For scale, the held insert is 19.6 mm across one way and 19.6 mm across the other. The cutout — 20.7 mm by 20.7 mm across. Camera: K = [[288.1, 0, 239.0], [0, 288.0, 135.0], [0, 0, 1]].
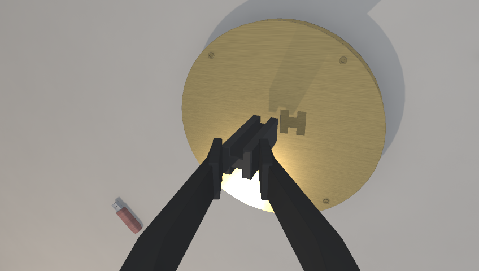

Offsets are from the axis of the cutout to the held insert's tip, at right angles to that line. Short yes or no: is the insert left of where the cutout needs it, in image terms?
Yes
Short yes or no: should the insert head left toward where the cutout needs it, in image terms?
No
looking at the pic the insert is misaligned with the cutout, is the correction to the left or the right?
to the right
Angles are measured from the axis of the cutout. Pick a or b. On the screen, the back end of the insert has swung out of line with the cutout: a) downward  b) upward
b
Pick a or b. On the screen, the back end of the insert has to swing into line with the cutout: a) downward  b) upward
a
